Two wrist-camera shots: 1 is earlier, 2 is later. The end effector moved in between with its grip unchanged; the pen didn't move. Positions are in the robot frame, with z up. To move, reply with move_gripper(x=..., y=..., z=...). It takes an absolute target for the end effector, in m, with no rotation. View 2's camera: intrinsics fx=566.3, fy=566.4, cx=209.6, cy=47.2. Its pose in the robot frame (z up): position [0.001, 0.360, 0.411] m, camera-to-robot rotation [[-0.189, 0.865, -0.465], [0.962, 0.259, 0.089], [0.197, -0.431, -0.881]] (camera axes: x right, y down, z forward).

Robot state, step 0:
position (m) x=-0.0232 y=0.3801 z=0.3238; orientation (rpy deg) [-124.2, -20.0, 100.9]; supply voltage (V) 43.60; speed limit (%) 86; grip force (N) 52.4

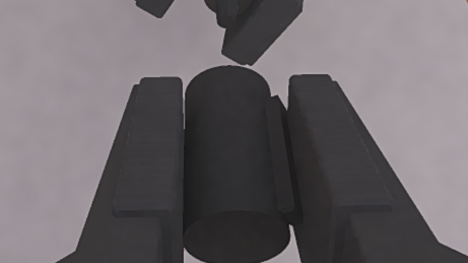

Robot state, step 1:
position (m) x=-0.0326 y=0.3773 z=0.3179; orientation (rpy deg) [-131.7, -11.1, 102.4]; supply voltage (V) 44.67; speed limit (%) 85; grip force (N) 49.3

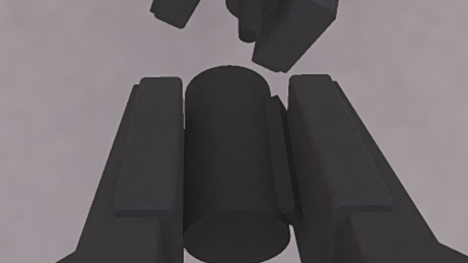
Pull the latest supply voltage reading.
44.67 V
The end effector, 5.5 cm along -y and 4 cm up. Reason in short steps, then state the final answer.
Now at x=-0.0326 y=0.3773 z=0.3179
Move by x=0.0000 y=-0.0550 z=0.0400
x: -0.0326 + 0.0000 = -0.0326
y: 0.3773 - 0.0550 = 0.3223
z: 0.3179 + 0.0400 = 0.3579
Answer: move_gripper(x=-0.0326, y=0.3223, z=0.3579)
